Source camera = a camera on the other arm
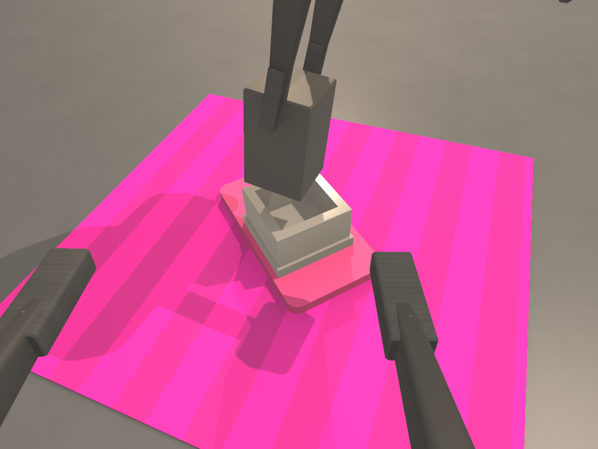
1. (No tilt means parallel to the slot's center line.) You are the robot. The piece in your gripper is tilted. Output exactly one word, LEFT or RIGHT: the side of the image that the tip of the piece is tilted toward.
LEFT

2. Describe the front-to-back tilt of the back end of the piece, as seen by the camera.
Leaning away from the camera

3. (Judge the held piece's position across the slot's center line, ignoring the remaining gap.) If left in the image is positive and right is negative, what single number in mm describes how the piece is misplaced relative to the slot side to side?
+5.9 mm

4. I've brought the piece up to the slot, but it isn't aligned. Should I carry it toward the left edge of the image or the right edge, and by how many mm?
The right edge, 5.9 mm
